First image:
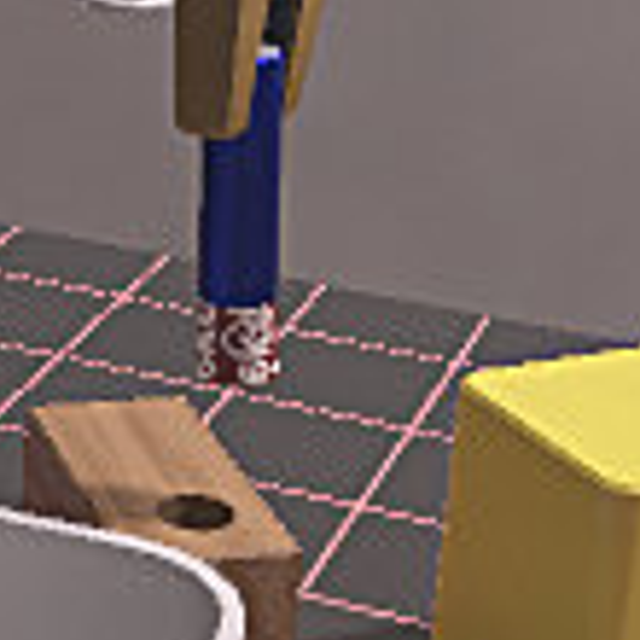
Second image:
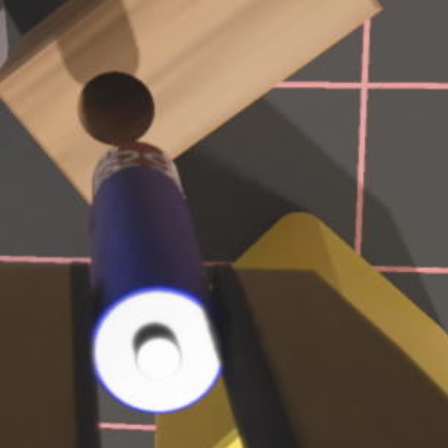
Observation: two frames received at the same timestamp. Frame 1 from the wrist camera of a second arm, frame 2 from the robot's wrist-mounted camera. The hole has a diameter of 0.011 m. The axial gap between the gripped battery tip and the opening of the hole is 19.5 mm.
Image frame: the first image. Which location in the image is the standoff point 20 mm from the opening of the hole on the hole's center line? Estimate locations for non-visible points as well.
[205, 377]

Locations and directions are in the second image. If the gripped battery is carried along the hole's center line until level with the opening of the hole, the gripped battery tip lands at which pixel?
[140, 130]

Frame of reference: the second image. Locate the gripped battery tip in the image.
[135, 182]

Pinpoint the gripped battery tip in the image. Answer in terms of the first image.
[236, 375]

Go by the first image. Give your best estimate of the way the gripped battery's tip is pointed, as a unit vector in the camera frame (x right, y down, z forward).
[0.01, 0.97, 0.25]

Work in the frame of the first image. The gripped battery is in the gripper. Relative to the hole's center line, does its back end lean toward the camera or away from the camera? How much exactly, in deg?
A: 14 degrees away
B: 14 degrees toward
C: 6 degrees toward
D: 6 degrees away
D

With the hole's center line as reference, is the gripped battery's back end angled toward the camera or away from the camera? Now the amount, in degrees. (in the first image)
away, 6 degrees

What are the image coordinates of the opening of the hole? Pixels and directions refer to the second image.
[115, 109]

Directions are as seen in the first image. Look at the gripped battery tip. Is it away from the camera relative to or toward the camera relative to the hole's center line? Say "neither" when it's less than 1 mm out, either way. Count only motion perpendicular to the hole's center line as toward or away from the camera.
away

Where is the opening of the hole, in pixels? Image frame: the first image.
[195, 512]

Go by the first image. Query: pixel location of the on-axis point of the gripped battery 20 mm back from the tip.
[239, 230]

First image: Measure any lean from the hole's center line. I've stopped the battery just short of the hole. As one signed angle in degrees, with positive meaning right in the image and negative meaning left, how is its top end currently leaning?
-3°

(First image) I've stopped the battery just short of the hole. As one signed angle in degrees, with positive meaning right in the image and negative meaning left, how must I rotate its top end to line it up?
3°

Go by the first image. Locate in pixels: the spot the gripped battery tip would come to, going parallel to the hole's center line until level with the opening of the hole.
[225, 507]

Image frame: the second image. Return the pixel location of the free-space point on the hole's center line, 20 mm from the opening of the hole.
[105, 158]

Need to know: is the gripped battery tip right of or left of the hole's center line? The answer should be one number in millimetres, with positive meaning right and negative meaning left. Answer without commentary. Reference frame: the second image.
3.9

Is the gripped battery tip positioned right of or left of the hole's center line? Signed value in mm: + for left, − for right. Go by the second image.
-3.9
